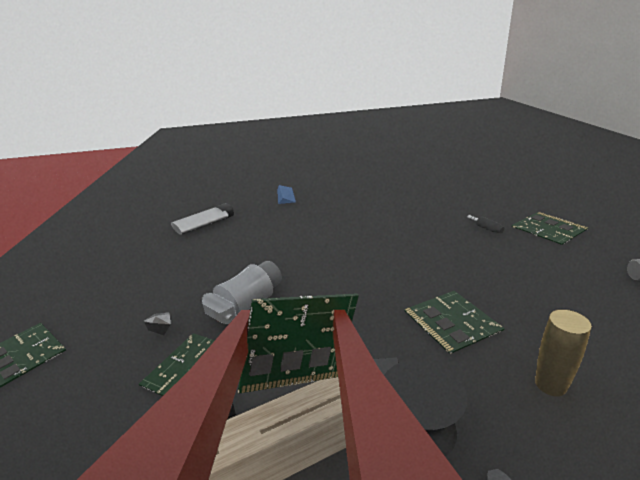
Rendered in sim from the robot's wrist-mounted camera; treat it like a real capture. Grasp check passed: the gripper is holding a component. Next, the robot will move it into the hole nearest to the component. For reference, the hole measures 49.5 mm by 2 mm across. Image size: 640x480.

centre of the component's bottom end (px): (290, 384)
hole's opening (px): (309, 409)
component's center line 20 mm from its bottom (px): (298, 348)
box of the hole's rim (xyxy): [260, 388, 355, 433]
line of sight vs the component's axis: 49°
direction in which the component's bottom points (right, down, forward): [-0.19, 0.92, 0.34]
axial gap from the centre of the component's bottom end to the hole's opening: 17.2 mm
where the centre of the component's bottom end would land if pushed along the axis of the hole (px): (294, 409)
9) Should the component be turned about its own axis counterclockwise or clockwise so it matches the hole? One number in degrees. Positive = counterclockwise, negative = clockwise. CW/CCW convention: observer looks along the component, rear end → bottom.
1
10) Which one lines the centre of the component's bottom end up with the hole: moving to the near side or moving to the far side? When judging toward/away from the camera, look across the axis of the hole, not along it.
near side
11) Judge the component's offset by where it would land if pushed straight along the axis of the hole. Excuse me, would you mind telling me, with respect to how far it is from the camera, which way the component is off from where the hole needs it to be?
Too far from the camera
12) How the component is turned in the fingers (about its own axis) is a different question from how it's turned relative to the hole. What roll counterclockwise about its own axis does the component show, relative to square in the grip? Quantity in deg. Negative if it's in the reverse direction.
24
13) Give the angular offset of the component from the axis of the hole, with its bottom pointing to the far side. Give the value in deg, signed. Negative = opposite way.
-6
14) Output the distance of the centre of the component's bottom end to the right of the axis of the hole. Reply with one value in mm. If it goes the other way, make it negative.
-7.2
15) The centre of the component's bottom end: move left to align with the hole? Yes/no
no
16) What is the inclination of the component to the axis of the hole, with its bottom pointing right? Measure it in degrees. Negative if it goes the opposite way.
-16
